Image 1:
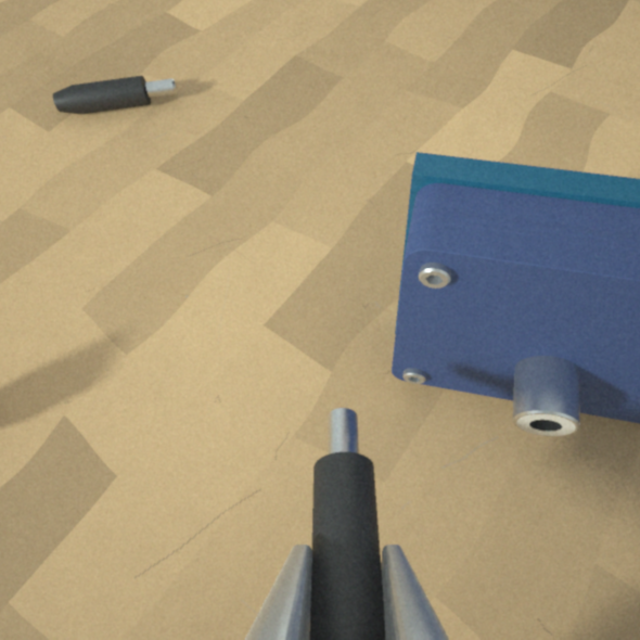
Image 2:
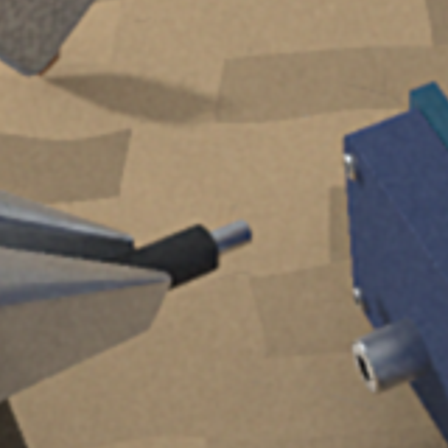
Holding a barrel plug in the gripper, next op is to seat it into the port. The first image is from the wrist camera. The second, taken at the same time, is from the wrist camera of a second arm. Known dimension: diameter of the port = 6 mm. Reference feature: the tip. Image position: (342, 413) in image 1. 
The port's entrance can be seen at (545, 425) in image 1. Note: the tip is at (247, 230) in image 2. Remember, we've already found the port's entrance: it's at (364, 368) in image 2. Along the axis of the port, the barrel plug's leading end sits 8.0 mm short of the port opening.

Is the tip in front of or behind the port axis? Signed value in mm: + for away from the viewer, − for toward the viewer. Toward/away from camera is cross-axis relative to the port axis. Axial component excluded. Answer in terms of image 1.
-11.1
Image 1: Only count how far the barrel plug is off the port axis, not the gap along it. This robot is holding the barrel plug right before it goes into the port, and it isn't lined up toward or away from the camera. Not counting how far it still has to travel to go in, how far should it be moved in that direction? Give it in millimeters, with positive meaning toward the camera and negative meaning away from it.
-11.1 mm
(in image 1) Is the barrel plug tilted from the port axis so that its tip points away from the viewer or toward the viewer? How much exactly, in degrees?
13 degrees away
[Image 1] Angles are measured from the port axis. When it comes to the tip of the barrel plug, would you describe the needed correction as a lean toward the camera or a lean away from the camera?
Toward
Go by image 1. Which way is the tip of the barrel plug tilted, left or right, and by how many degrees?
Left, 15 degrees
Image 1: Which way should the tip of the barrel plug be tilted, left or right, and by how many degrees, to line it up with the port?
Right, 15 degrees
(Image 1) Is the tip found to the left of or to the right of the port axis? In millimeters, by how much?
37.3 mm left
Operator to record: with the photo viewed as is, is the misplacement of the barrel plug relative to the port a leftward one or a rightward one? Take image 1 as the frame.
Leftward
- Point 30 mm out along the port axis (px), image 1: (544, 599)
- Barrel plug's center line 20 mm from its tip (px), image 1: (345, 521)
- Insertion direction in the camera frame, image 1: [0.21, -0.83, 0.51]
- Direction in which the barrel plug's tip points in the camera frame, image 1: [-0.03, -0.69, 0.72]
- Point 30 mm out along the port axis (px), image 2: (228, 424)
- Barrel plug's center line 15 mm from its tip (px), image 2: (189, 254)
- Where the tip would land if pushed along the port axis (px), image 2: (282, 216)
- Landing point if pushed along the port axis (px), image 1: (351, 373)
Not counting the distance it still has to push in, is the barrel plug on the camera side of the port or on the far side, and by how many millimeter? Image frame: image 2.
On the far side, 18.1 mm.
